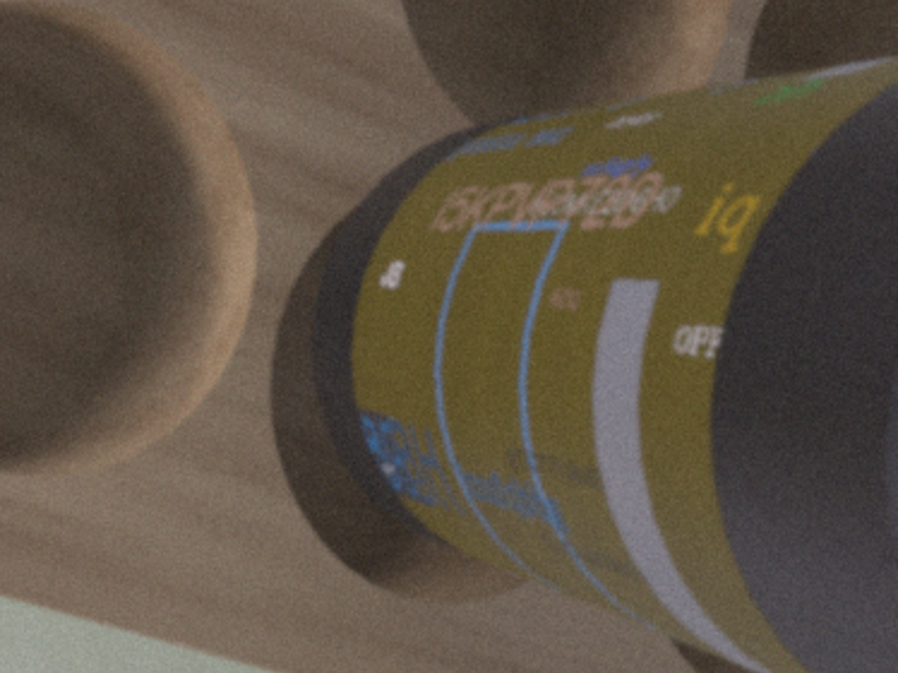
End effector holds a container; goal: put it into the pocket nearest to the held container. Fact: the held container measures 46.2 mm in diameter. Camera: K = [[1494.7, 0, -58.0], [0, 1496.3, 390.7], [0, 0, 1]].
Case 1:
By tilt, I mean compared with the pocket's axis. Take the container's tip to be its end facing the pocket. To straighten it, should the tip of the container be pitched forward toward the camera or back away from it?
The tip should be pitched forward toward the camera.
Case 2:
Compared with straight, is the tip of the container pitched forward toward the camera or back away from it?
The tip is pitched back away from the camera.
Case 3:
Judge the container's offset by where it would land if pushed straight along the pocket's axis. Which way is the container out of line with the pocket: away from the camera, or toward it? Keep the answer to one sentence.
It is out of line toward the camera.
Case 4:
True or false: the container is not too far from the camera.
True
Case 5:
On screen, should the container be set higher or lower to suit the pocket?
lower
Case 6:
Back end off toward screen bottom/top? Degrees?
Toward screen bottom, 4.7°
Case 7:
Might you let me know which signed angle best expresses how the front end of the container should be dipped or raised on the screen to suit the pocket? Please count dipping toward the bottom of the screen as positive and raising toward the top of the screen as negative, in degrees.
+4.7°
